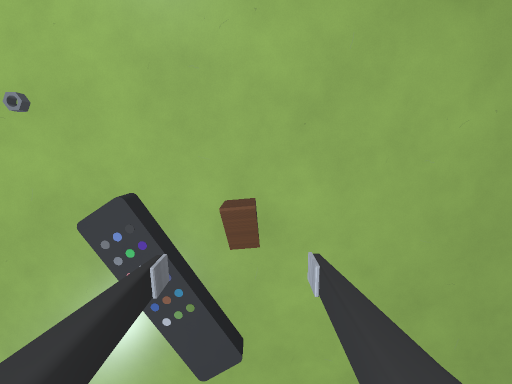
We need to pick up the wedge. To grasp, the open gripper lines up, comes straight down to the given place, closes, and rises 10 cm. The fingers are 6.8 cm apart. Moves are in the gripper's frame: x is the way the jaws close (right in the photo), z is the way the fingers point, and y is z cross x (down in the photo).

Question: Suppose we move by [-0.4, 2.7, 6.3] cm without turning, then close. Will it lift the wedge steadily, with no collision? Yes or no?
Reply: No
